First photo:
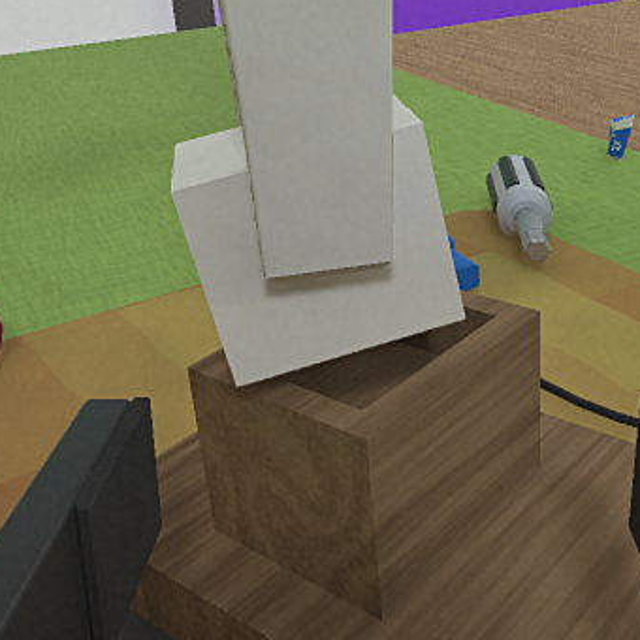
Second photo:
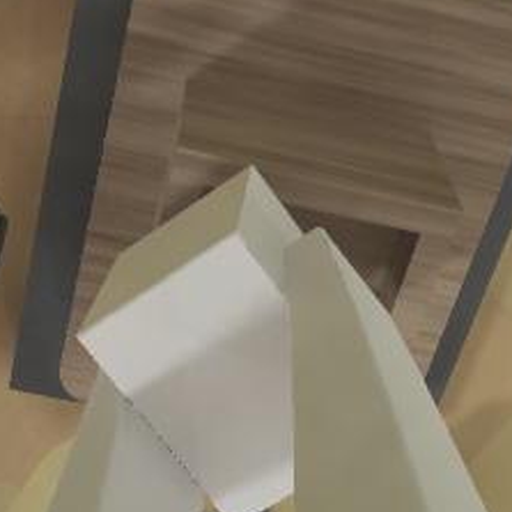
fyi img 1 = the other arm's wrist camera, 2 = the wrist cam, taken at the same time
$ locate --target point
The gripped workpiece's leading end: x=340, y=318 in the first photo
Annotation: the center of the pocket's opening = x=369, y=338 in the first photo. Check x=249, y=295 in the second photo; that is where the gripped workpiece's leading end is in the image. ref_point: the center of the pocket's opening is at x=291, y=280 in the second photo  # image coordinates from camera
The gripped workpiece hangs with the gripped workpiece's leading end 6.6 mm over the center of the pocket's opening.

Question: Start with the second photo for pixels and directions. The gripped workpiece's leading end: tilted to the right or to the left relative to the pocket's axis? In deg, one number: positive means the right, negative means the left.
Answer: 4

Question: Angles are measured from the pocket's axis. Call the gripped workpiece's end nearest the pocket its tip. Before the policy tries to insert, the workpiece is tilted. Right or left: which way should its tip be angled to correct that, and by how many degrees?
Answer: Left, 4 degrees
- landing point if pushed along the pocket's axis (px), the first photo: x=344, y=356
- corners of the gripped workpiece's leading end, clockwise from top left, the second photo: x=119, y=253, x=252, y=163, x=378, y=336, x=247, y=416
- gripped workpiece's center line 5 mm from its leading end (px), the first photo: x=332, y=290
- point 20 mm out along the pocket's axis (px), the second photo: x=297, y=350
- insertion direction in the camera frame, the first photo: [0.06, 0.92, 0.39]

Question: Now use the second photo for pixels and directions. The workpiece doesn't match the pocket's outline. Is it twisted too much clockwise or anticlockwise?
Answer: clockwise
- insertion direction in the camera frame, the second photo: [0.00, -0.46, 0.89]
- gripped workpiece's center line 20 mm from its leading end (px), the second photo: x=240, y=351

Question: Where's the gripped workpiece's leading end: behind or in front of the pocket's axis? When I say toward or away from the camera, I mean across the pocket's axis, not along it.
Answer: in front

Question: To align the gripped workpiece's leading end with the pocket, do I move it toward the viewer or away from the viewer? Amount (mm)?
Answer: 2 mm away

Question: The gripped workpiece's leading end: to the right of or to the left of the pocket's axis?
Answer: left
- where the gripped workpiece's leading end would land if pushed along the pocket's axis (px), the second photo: x=249, y=274

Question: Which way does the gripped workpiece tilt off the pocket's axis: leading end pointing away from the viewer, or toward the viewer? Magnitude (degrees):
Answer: 9° away
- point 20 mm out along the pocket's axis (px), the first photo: x=360, y=224
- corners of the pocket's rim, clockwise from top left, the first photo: x=234, y=361, x=375, y=282, x=496, y=315, x=362, y=410
